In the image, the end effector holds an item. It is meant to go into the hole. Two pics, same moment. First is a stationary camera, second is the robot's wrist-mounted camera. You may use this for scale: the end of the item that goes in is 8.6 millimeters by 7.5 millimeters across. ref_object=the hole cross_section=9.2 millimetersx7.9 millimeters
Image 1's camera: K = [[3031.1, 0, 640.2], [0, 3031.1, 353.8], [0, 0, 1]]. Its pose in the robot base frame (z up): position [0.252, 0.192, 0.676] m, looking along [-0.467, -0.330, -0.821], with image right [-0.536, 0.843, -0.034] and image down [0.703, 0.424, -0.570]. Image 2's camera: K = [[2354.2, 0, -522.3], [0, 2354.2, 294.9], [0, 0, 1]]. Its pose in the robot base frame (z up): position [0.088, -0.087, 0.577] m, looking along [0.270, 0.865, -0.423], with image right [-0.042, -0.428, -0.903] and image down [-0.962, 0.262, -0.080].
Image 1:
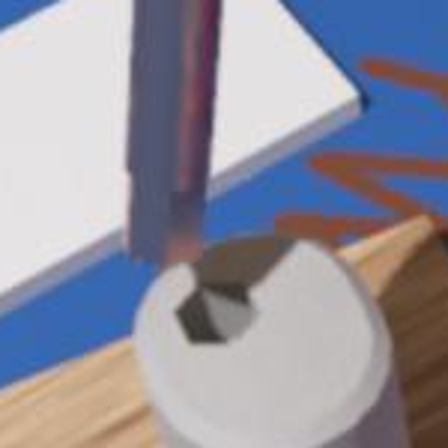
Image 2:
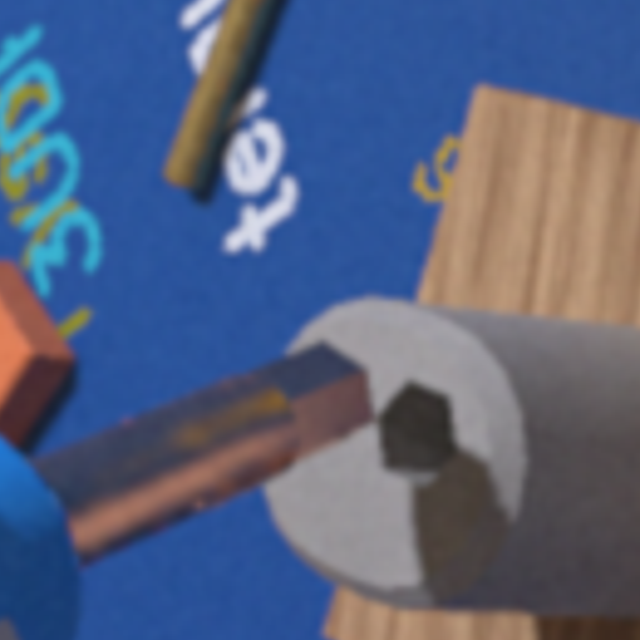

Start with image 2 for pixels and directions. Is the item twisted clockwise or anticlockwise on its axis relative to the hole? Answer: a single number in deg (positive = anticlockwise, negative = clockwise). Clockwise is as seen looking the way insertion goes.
-16

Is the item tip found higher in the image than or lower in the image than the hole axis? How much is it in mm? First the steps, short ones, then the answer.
Tip at (335, 390), hole at (416, 433)
Gap along the axis ≈ 11.5 mm
Pushed straight in, it lands at (440, 398)
Its miss has a component of 36.2 px toward the top of the picture
Scale that way ≈ 12.21 px/mm
Offset = 36.2 / 12.21 = 3.0 mm
Answer: higher, 3.0 mm

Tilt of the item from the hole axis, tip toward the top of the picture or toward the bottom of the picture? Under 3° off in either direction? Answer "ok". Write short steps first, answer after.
Tip at (335, 390)
30 mm back along its center line: (73, 507)
If it were straight, that would be at (32, 364)
The difference has a component of 138.1 px toward the bottom of the picture
At about 13.61 px/mm, that's 138.1 / 13.61 = 10.1 mm
Its back end leans asin(10.1 / 30) = 20° that way, so its tip points toward the top of the picture
Answer: up

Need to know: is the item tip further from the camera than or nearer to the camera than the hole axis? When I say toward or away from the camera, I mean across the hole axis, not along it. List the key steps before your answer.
Image 2: tip at (335, 390), hole at (416, 433)
Image 1: tip at (162, 249), hole at (216, 313)
Let g be the gap along the axis, d the offset away from image 2's camera, and s the offset downward in image 2
s ≈ -3.0 mm
In image 2 it looks 6.1 mm out along the axis: 0.68 g + 0.73 d + 0.01 s = 6.1
In image 1 it looks 7.5 mm out along the axis: 0.6 g - 0.72 d + 0.34 s = 7.5
Solving: g = 11.5 mm, d = -2.3 mm
Answer: nearer

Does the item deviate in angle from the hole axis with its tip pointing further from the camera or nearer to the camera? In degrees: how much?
further, 7°

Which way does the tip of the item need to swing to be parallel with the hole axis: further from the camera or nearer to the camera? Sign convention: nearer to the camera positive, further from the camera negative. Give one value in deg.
7
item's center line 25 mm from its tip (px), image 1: (176, 35)
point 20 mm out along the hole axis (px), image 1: (186, 194)
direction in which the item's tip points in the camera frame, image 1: [-0.15, 0.79, 0.59]
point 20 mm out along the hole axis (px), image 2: (229, 419)
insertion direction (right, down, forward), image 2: [0.90, 0.08, 0.42]
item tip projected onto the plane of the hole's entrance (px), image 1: (180, 315)

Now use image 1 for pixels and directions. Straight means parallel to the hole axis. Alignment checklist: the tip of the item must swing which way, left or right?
right

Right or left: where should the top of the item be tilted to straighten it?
left
